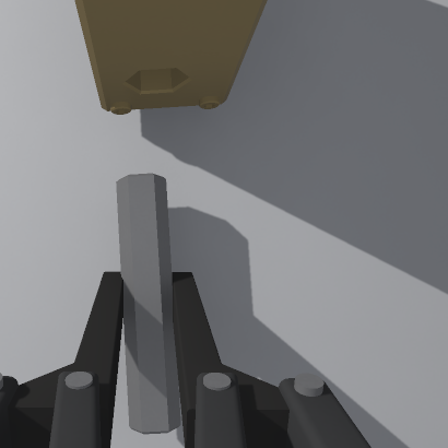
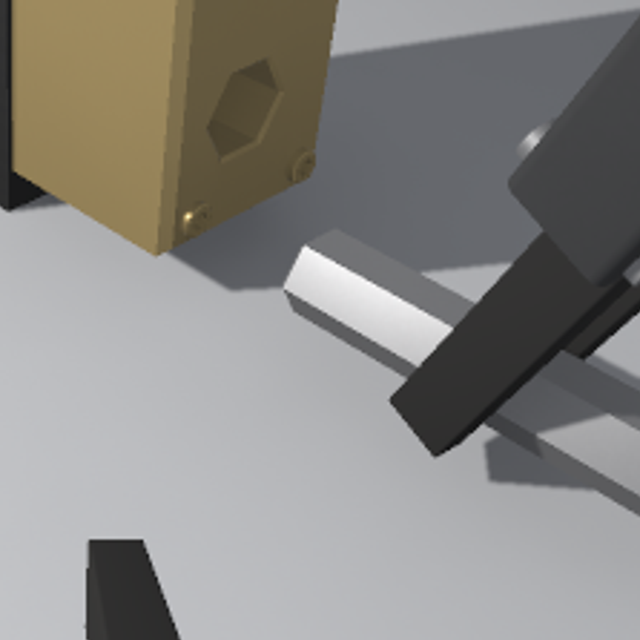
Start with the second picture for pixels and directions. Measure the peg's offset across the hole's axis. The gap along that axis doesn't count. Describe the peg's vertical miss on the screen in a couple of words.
Too far down
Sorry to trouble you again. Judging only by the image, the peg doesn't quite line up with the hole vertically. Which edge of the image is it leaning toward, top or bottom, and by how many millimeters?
Bottom, 15 mm
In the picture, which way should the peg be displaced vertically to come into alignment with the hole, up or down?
Up
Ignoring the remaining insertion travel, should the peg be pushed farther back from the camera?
No.
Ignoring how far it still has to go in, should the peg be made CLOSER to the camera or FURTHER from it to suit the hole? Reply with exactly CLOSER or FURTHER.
CLOSER
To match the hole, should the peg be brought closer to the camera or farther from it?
Closer
